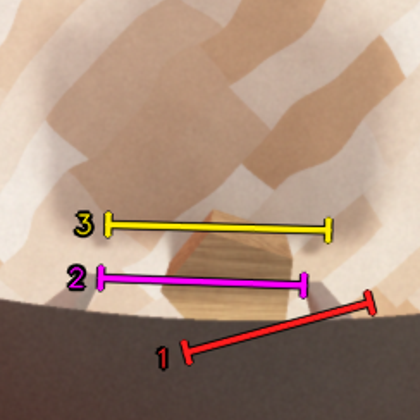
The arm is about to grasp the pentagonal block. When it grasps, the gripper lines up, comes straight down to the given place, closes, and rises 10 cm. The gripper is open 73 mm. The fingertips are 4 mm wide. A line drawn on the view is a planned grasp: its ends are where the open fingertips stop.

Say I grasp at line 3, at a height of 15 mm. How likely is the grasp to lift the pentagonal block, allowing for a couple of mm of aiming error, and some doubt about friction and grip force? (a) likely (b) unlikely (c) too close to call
b
